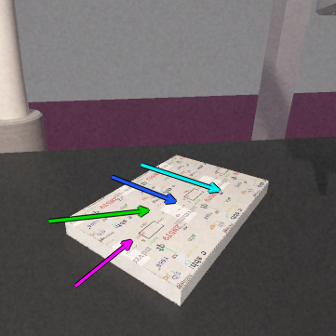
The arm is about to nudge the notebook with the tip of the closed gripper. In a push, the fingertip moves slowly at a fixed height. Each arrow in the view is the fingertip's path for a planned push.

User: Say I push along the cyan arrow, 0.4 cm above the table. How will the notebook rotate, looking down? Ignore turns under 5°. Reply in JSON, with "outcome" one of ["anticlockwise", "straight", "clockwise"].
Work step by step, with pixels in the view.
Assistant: The push goes from (142, 164) to (217, 189).
In the view, it goes mostly right.
The center of mass is at (177, 204).
The push's line passes above the center of mass.
Pushing right, above the center of mass, turns it clockwise.
Answer: {"outcome": "clockwise"}
